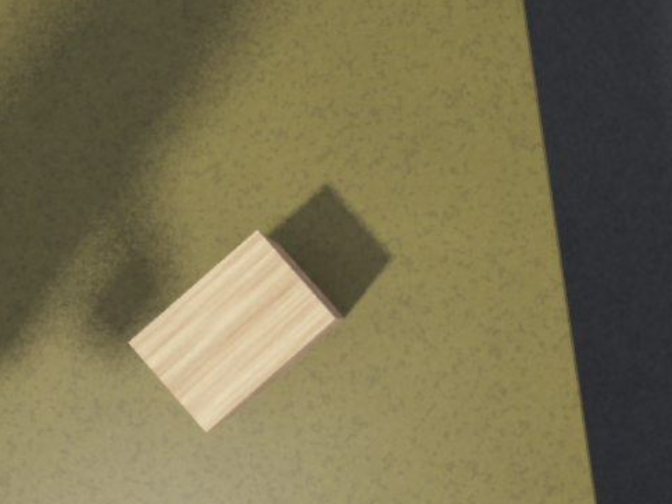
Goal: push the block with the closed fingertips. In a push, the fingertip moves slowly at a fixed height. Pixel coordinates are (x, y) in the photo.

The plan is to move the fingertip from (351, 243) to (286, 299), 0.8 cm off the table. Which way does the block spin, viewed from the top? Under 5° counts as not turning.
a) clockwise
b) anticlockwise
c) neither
c
